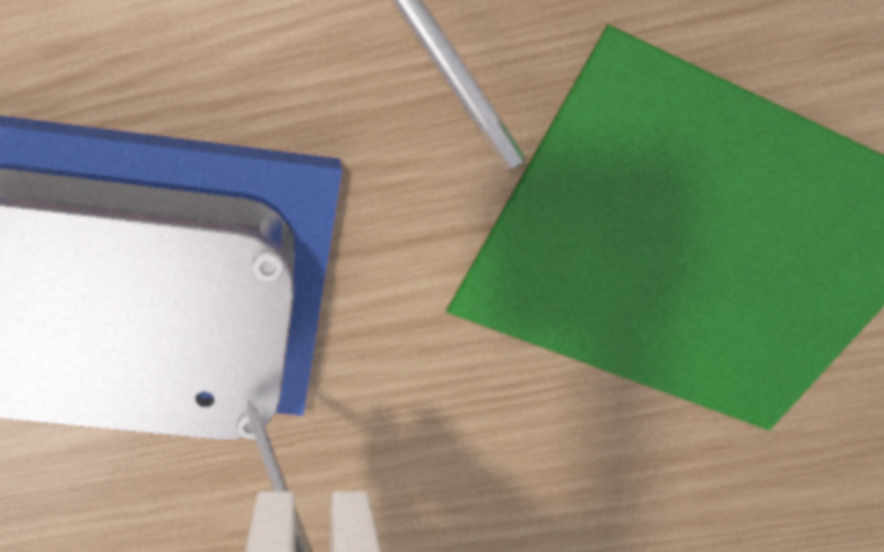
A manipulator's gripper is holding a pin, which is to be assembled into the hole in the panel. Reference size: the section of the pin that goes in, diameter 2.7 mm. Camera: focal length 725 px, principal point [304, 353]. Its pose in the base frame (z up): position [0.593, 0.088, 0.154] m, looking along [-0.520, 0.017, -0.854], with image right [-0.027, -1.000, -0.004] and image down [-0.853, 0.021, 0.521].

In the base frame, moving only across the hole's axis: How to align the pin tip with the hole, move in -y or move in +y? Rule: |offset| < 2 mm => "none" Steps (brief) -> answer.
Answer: Move right ≈ -8.9 mm, along [-0.22, -0.98, 0.00]
Move away from the camera ≈ 1.6 mm, along [-0.98, 0.22, 0.00]
y: -8.9 × -0.98 + 1.6 × 0.22 = 9.1 mm
So: +y
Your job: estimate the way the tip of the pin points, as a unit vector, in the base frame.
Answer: [-0.01, 0.27, -0.96]
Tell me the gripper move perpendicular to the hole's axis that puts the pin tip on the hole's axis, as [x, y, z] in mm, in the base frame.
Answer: [0.4, 9.1, 0.0]
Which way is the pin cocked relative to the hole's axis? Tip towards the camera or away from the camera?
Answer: Away
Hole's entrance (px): [204, 399]
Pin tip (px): [248, 400]
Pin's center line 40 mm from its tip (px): [297, 533]
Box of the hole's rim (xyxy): [194, 391, 215, 408]
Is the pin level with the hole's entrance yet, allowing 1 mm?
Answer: Yes
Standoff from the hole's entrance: 0.2 mm
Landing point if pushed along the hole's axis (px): [248, 400]
